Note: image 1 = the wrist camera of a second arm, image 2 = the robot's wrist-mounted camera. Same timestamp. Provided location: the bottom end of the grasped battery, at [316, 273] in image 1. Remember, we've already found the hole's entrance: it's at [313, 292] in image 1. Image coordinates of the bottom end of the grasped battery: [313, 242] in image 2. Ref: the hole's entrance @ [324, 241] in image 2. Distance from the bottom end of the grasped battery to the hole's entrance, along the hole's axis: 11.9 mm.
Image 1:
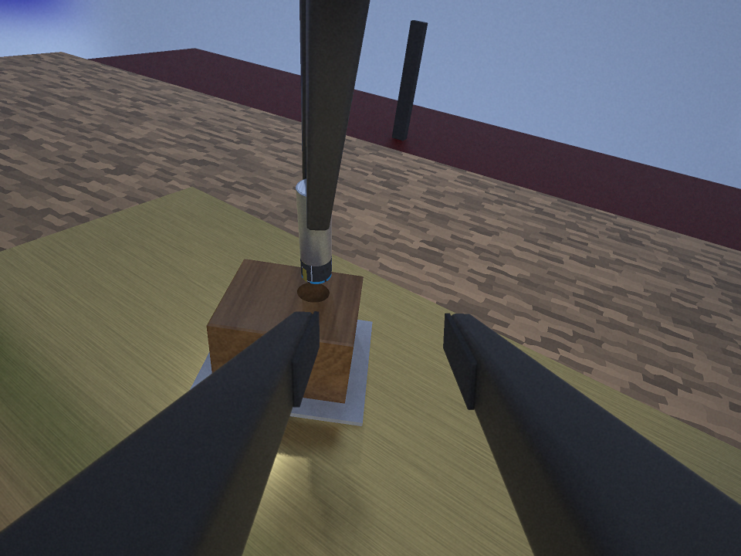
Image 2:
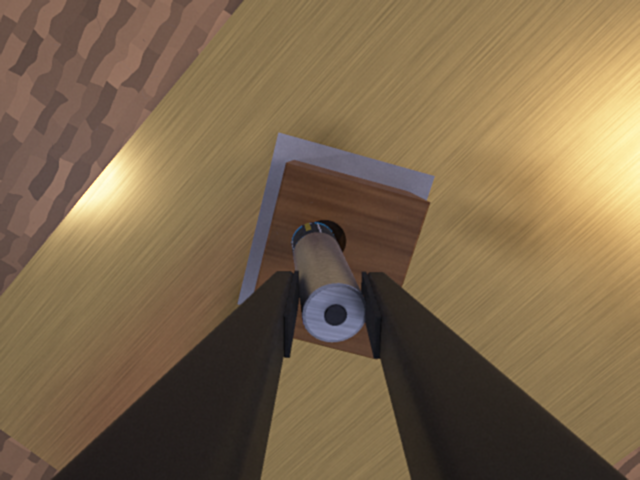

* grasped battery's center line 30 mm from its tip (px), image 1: [315, 240]
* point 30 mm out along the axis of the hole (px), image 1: [315, 256]
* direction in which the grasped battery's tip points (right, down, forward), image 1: [-0.06, 0.72, 0.69]
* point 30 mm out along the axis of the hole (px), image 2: [324, 256]
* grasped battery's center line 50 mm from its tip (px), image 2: [326, 287]
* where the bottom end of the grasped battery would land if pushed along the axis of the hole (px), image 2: [313, 237]
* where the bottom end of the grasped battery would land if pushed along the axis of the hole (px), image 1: [315, 287]
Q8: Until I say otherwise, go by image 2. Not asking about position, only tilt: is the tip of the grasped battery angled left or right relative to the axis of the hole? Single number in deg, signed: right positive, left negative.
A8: -7
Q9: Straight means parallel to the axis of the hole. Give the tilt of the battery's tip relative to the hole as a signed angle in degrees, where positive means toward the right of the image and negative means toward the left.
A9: -7°
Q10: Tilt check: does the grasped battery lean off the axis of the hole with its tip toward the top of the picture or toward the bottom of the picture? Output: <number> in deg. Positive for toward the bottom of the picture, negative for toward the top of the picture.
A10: -5
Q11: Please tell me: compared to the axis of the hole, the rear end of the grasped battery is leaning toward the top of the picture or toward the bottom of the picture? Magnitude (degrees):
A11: down, 5°
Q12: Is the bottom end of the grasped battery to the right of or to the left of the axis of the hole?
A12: left
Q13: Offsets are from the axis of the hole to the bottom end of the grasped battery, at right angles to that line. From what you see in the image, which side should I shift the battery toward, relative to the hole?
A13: The right
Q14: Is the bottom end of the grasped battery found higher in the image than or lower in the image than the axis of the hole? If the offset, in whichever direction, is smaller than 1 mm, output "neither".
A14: higher
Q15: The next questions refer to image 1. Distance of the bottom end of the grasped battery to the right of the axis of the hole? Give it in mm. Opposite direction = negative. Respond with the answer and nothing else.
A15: 1.3
